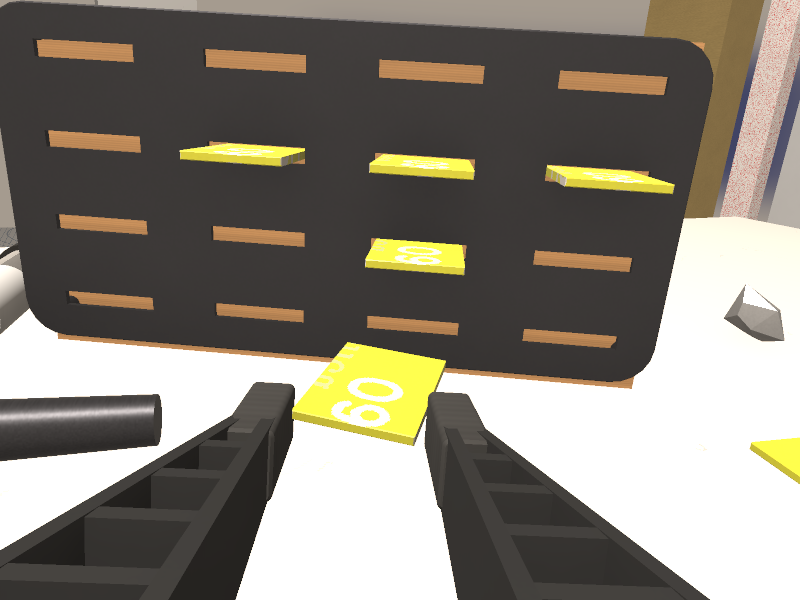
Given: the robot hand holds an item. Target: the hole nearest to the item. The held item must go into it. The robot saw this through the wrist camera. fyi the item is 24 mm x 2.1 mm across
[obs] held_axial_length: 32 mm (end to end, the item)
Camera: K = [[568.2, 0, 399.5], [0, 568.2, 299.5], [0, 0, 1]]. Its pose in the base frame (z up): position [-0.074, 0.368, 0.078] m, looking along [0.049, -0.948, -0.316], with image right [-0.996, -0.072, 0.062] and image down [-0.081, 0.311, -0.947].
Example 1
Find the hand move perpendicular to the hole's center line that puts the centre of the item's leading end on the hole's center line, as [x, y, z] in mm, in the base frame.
[-2.7, 0.0, -3.4]

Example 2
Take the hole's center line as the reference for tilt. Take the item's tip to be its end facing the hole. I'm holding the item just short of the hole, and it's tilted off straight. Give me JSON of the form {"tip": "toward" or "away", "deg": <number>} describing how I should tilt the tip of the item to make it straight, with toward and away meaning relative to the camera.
{"tip": "away", "deg": 4}
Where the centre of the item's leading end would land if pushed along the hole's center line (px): (403, 314)

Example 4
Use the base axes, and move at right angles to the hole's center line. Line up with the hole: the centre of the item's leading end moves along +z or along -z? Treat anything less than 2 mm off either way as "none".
-z

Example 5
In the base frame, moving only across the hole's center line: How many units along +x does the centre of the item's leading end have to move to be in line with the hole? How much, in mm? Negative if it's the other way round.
-2.7

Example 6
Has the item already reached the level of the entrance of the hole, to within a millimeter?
No
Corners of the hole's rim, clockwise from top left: (367, 315), (459, 323), (457, 337), (366, 329)
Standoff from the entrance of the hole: 28.4 mm

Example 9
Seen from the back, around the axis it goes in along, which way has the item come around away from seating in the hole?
Clockwise

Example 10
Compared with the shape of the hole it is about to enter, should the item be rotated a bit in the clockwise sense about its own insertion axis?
No

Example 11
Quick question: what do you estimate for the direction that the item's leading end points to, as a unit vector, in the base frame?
[-0.18, -0.98, 0.05]
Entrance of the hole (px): (412, 326)

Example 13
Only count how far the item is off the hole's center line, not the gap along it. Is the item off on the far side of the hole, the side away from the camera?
No

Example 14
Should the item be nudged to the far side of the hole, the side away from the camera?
Yes
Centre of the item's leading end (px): (395, 354)

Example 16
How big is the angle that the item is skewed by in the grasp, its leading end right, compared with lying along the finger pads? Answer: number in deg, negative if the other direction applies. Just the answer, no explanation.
+16
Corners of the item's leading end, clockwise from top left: (347, 341), (446, 360), (445, 368), (347, 349)

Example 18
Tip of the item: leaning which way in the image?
Right

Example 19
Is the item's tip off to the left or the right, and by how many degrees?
The right, 10°
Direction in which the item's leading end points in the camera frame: [0.25, -0.33, 0.91]
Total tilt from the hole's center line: 11°
